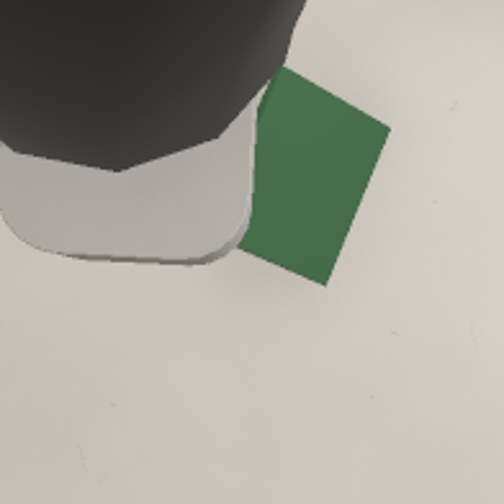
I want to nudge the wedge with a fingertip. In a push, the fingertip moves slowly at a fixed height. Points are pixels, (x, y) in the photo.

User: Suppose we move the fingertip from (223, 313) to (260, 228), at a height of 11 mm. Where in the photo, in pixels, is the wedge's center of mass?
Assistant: (285, 171)

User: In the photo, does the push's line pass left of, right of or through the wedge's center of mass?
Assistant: Through it

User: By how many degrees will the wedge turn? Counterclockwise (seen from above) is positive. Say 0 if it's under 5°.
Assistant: 0
